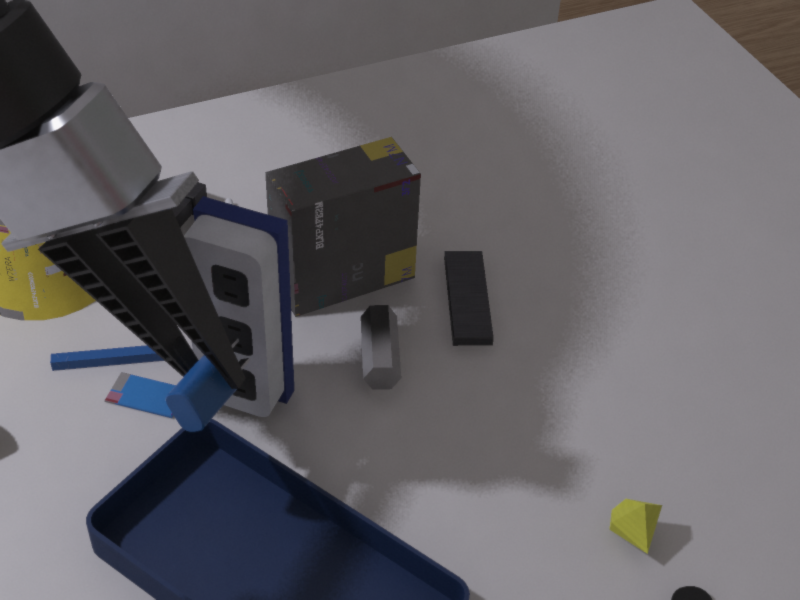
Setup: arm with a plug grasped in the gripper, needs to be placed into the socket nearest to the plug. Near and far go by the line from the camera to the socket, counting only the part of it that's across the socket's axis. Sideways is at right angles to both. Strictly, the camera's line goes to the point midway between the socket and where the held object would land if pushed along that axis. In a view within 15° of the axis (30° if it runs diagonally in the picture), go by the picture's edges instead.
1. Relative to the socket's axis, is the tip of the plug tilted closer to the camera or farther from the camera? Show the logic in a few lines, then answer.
If it were straight, the plug would be seen about 54° from end-on
It's seen about 48° from end-on
Its back end leans 54 - 48 = 6° closer to the camera, so its tip points farther from the camera
Answer: farther
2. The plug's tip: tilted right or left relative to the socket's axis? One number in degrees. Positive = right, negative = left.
6
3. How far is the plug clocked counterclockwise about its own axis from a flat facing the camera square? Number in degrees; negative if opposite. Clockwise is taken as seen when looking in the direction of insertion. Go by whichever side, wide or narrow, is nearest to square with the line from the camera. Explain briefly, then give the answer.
Across its tip, its midline runs from (234,338) to (246,360)
Square to the camera, that would run from (230,340) to (250,358)
So it's rolled about 27° clockwise
Answer: -27
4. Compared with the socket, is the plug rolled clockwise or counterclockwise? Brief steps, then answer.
Across its tip, its midline runs from (234,338) to (246,360)
Matched to the socket, that would run from (240,339) to (240,359)
So it's rolled about 33° counterclockwise
Answer: counterclockwise
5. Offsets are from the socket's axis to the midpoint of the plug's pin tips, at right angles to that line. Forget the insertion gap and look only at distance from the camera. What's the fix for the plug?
Move it away from the camera.
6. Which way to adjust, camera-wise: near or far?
Far.
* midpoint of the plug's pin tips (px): (240,349)
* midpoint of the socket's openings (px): (234,336)
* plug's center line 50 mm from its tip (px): (191,405)
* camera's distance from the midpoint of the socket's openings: 67.1 cm
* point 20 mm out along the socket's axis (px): (218,361)
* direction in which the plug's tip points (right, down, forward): [0.40, -0.53, 0.75]
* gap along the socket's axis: 7.9 mm
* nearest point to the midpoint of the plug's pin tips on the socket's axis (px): (228,346)
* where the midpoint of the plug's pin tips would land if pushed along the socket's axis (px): (246,339)
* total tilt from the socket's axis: 9°
